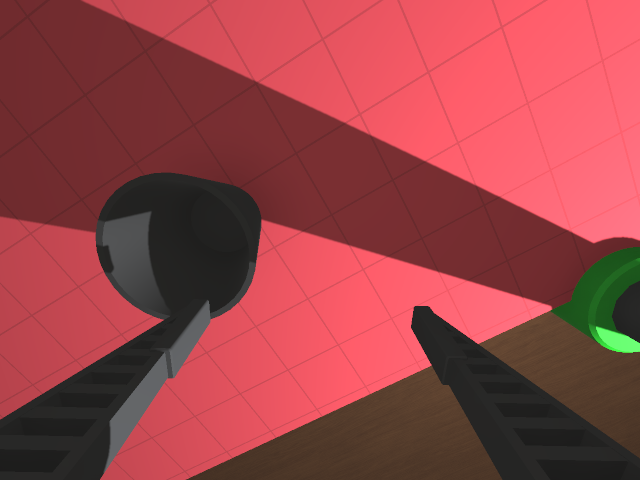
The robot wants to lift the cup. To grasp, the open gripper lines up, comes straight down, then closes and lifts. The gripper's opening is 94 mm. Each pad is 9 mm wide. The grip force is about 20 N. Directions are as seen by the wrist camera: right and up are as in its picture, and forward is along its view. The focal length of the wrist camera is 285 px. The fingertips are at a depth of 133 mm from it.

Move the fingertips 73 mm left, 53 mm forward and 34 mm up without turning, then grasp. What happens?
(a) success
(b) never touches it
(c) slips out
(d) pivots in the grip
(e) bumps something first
a

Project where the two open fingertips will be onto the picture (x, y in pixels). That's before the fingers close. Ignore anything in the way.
[128, 238] and [273, 242]
